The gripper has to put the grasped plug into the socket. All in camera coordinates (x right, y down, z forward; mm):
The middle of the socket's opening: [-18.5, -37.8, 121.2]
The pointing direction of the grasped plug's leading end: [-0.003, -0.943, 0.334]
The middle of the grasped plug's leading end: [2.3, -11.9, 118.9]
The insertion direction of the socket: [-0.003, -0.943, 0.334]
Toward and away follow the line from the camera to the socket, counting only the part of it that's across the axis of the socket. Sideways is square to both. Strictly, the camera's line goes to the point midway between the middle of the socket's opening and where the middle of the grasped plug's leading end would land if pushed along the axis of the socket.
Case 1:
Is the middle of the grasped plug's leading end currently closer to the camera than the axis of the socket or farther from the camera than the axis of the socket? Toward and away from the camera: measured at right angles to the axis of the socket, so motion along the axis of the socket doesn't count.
farther

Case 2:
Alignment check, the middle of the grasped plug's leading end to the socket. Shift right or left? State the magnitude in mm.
21.1 mm left

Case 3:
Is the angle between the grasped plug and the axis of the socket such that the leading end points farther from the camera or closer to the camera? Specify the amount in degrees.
0.0°
